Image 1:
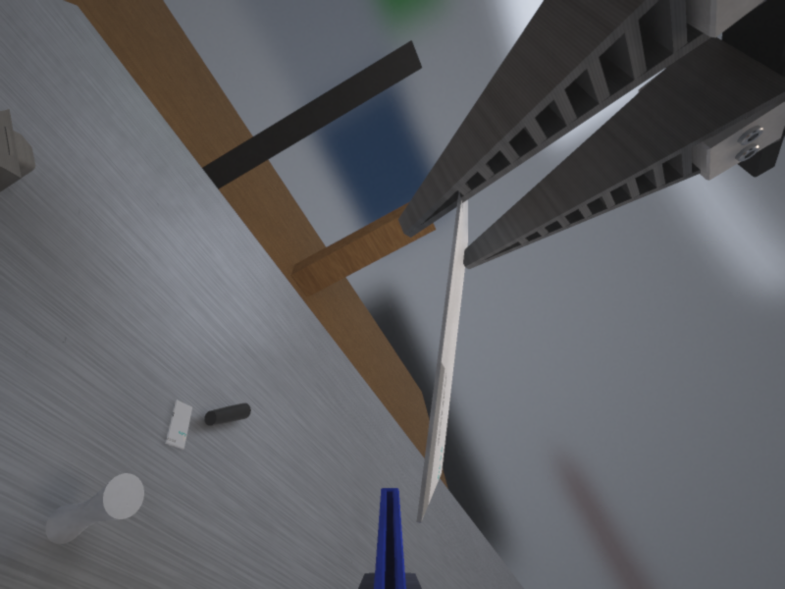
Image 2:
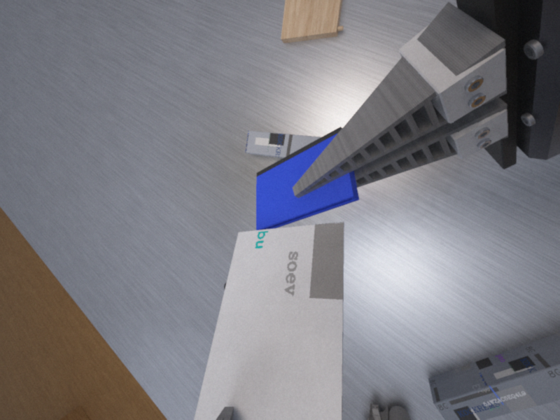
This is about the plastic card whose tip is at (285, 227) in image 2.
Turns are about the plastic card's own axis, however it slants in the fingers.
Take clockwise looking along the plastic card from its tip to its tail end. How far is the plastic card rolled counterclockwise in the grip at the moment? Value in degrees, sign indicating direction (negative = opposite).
-28.1
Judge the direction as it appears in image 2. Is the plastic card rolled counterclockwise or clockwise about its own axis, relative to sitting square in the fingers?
Counterclockwise
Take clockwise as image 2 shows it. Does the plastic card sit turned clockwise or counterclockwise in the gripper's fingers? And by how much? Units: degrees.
Counterclockwise, 28.1°
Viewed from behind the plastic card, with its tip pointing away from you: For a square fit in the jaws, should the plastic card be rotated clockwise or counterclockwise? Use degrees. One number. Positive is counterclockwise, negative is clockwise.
-28.1
